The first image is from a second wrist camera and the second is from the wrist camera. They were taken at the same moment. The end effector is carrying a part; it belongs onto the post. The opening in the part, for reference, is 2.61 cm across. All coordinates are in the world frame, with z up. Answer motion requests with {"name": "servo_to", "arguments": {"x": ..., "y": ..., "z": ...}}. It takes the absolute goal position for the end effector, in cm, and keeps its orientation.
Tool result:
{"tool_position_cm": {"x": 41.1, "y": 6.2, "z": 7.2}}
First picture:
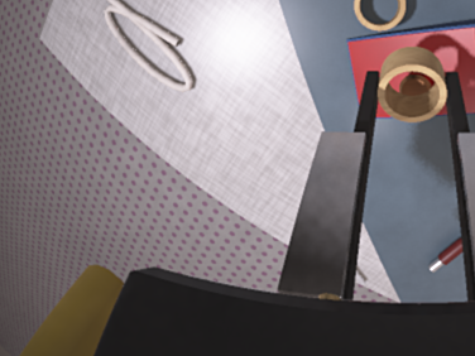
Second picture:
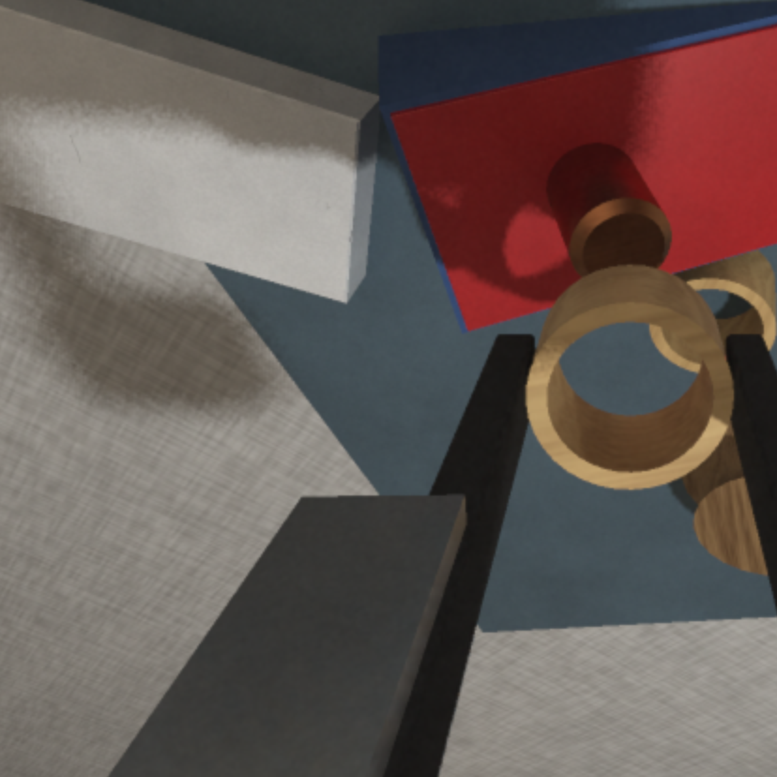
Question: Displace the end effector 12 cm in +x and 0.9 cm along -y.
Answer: {"name": "servo_to", "arguments": {"x": 53.1, "y": 5.3, "z": 7.2}}
